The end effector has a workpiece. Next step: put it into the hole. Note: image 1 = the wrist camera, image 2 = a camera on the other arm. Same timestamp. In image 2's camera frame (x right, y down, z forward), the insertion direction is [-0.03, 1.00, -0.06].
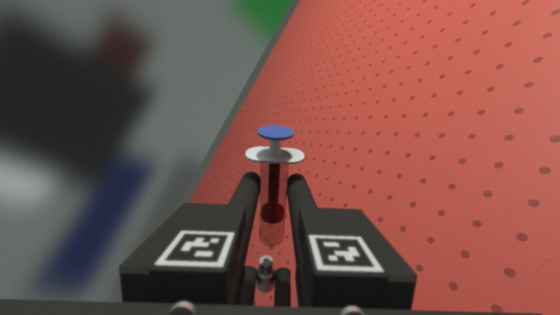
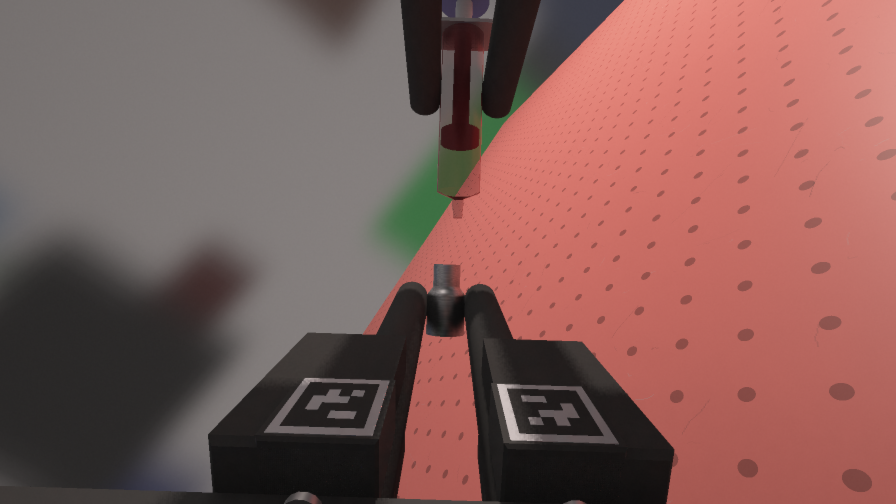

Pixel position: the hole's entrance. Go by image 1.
[266, 260]

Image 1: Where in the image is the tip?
[271, 247]

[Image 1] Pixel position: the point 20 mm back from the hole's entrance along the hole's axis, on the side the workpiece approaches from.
[266, 243]

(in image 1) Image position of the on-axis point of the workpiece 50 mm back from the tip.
[273, 194]

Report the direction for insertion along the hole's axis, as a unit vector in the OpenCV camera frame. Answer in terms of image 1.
[-0.05, 0.90, 0.44]

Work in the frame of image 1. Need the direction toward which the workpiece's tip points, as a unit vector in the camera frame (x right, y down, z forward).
[-0.05, 0.90, 0.44]

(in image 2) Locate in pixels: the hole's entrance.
[447, 264]

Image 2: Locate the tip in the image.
[457, 218]

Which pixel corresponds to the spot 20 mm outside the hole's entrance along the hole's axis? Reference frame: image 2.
[448, 218]

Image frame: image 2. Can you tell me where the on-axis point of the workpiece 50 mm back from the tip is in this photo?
[461, 102]

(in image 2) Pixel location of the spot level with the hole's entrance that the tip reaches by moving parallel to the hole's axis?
[456, 264]

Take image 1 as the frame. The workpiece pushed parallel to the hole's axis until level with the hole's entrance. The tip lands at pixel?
[270, 265]

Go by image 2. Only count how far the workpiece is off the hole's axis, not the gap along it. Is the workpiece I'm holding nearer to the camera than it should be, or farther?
It's nearer than it should be.

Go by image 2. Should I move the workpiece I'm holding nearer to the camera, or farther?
I should move it farther.

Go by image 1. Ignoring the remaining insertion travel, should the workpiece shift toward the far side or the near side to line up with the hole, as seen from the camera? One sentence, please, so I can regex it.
It should shift toward the far side.
